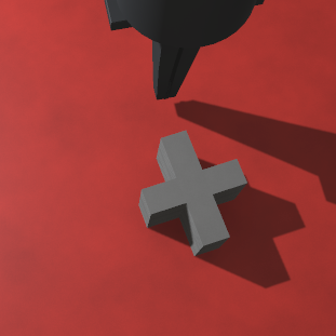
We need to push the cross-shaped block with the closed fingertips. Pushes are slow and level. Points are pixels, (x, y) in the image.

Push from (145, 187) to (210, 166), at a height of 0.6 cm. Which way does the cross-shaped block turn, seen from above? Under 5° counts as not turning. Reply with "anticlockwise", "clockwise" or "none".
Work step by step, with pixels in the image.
In the image, it goes mostly right.
The center of mass is at (190, 194). Projected to the push's height, it's at (187, 199).
The push's line passes above the center of mass.
Pushing right, above the center of mass, turns it clockwise.
Answer: clockwise
